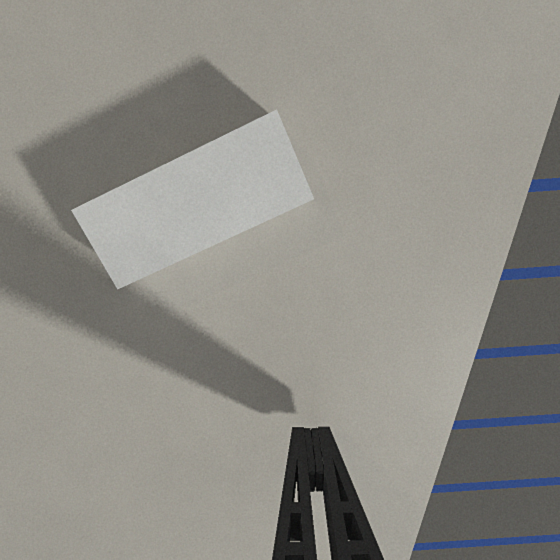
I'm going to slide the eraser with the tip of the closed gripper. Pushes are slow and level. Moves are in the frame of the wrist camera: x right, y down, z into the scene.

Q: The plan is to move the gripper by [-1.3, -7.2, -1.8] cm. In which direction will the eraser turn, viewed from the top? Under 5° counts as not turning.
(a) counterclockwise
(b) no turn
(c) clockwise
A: a

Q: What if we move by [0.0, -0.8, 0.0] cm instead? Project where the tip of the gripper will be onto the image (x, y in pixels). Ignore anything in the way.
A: [310, 410]

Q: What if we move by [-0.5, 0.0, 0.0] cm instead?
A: [294, 436]

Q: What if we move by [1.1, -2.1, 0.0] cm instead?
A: [345, 369]

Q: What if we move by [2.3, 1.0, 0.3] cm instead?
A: [381, 465]
